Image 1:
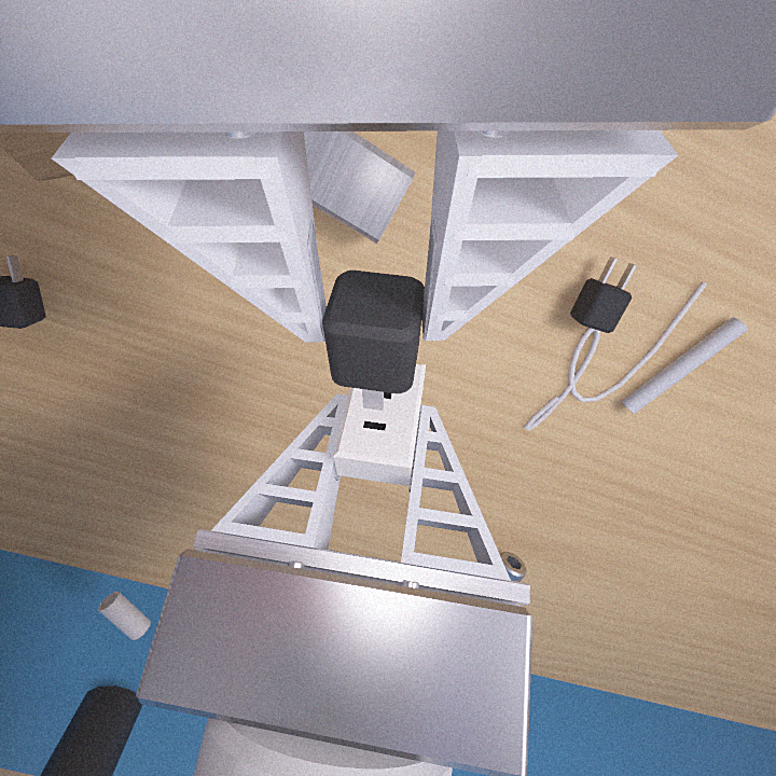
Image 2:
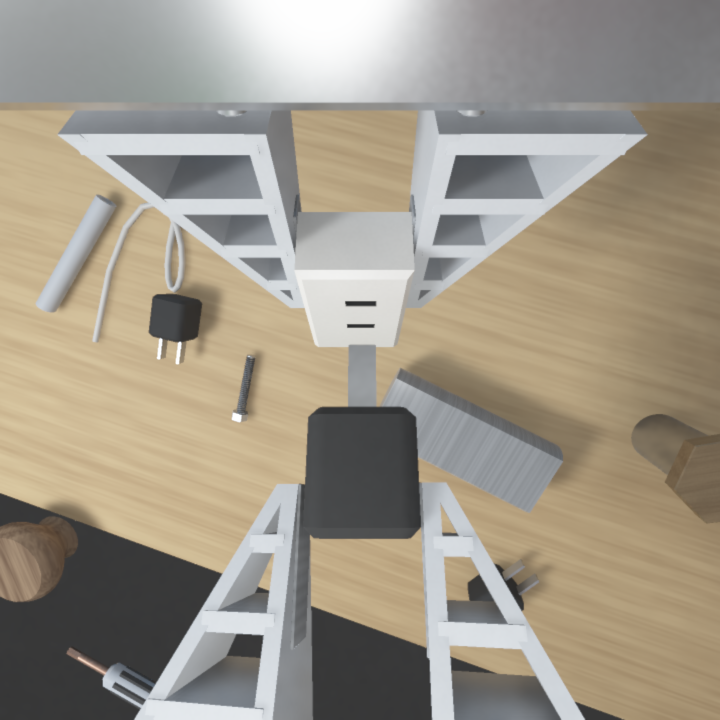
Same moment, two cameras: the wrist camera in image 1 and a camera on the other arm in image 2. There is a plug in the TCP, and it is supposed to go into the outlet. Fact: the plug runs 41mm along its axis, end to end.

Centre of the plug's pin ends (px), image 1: (376, 391)
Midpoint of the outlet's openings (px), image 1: (377, 409)
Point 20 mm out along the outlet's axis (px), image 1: (377, 375)
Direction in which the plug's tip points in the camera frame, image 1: [-0.01, 0.57, 0.82]
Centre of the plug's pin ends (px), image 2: (362, 354)
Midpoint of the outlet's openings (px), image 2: (360, 315)
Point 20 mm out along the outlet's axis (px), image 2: (360, 391)
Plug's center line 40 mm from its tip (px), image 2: (361, 529)
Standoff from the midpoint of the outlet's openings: 10.4 mm
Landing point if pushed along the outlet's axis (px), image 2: (361, 316)
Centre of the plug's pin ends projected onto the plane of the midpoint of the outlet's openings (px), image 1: (377, 408)
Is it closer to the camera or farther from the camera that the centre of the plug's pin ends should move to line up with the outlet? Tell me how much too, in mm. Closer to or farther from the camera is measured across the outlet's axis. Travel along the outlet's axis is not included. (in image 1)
Closer, 0.5 mm
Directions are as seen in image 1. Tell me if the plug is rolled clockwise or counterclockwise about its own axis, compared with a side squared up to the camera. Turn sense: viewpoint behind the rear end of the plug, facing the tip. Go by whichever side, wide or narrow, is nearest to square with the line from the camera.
Clockwise
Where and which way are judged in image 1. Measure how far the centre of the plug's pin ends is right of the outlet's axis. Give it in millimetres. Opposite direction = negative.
-0.2
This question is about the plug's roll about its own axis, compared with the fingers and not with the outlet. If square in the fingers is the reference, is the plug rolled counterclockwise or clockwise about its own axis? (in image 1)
Clockwise
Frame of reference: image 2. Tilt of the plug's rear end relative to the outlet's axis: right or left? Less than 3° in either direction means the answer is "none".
none
